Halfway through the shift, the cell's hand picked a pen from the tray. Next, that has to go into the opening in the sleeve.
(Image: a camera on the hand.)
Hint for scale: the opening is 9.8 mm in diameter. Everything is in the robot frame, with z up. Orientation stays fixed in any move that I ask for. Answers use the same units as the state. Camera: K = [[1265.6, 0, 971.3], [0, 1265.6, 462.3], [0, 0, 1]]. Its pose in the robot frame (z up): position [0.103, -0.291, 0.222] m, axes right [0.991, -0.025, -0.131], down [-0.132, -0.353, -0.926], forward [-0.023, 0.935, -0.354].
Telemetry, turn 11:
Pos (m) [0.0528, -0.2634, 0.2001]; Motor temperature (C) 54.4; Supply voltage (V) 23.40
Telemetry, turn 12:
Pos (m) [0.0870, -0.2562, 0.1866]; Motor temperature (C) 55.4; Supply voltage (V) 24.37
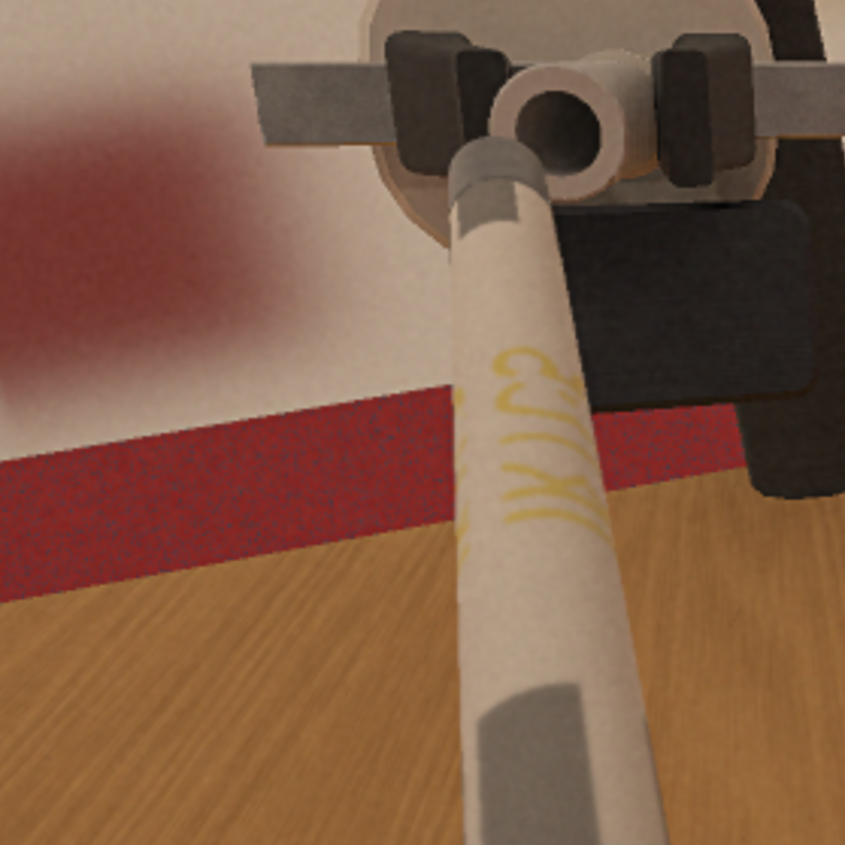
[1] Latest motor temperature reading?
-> 55.4 C
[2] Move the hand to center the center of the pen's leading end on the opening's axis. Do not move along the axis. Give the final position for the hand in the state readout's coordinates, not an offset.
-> [0.0874, -0.2561, 0.1887]
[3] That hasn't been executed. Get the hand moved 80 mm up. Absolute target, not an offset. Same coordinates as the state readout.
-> [0.0870, -0.2562, 0.2666]
